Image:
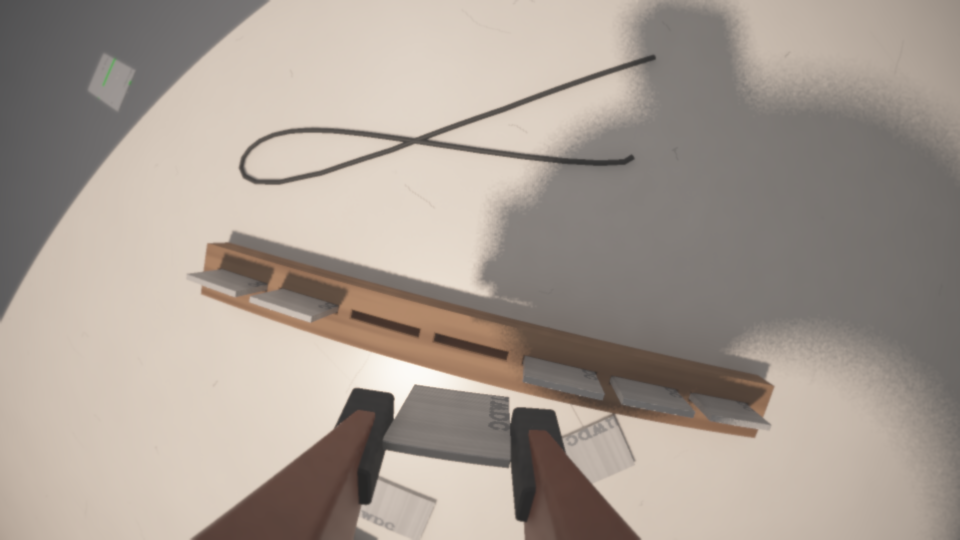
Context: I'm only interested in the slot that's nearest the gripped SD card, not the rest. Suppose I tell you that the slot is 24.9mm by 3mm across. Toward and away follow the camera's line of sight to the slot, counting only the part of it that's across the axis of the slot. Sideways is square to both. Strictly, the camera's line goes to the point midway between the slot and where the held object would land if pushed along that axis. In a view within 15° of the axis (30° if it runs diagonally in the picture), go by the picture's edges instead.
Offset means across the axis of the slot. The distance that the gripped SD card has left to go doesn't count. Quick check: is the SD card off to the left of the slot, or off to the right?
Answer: It's off to the right.
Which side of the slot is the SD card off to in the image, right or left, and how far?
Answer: Right, 3.4 mm
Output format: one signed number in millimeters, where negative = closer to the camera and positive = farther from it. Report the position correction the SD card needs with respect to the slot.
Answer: -2.0
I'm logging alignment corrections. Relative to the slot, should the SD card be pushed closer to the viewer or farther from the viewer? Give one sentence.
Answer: It should be pushed closer to the viewer.
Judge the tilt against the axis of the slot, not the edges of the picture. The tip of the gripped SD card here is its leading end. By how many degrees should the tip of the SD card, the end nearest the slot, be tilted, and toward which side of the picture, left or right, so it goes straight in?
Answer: 3° to the right
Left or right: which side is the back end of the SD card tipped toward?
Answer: Right
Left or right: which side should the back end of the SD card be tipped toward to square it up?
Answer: Left
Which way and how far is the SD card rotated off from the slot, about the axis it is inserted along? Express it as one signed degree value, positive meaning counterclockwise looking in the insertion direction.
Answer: +6°
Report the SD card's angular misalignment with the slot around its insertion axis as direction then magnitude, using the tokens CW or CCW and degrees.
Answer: CCW 6
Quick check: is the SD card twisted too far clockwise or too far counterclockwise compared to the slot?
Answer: counterclockwise
